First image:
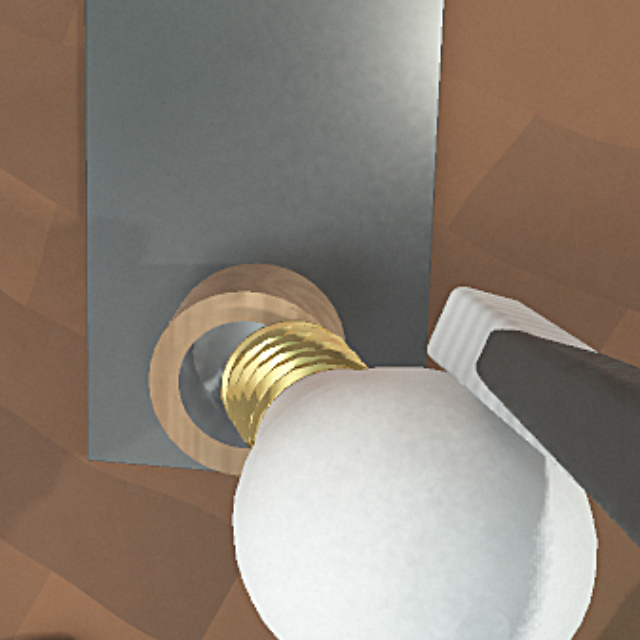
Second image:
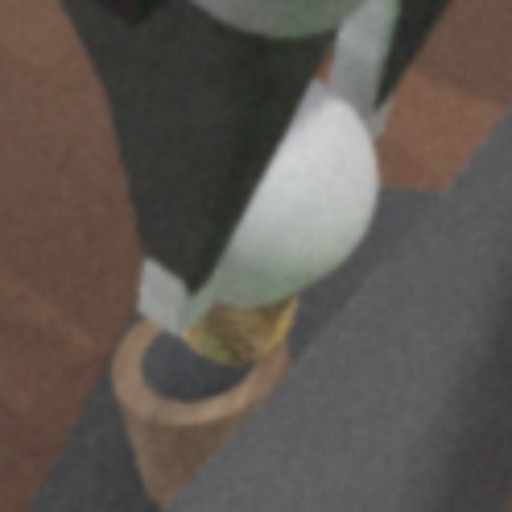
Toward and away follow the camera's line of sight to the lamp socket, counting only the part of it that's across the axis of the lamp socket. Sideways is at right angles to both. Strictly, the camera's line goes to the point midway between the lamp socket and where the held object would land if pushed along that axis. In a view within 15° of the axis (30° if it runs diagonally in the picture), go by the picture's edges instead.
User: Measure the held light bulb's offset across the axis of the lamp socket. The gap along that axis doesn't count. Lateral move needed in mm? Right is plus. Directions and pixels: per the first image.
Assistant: -5 mm

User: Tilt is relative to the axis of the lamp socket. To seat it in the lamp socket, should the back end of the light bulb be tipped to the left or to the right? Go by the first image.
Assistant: left

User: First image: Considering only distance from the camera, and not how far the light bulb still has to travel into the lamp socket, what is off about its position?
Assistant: It is too close to the camera

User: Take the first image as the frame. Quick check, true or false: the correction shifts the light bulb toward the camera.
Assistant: False

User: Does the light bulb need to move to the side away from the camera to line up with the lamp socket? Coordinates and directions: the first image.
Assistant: Yes

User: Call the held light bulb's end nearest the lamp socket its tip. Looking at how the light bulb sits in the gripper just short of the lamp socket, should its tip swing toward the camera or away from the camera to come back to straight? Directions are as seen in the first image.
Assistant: Its tip should swing 4.4° away from the camera.

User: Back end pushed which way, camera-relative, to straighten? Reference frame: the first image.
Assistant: Toward the camera.
